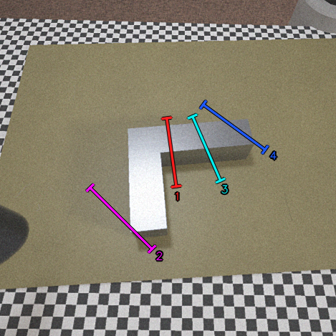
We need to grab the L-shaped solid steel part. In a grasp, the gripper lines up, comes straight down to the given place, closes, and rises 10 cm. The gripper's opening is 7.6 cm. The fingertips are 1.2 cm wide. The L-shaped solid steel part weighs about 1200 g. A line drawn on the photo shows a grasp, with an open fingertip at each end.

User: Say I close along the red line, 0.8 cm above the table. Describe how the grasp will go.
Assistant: It's held firmly, and lifts cleanly.
